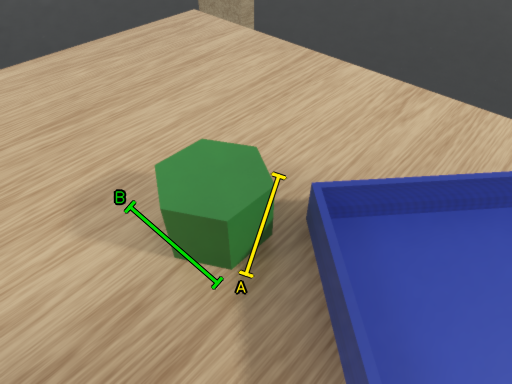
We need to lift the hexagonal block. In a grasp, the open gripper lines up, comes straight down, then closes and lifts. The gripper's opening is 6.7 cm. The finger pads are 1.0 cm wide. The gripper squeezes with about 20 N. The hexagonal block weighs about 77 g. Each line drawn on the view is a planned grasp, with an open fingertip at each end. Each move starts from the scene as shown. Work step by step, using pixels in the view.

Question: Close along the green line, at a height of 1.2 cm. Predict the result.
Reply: Open fingertips: (130, 206) and (217, 282)
Way in: clear.
The fingers overlap it by 2.5 cm from their tips.
They meet a corner or a slope.
That's too steep for friction to hold.
Answer: It slips out as the fingers close.

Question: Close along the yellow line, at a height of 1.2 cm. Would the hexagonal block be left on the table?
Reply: Open fingertips: (246, 274) and (278, 175)
Way in: clear.
The fingers overlap it by 2.4 cm from their tips.
They only catch its edge, so the first finger pushes it aside.
Answer: Yes.
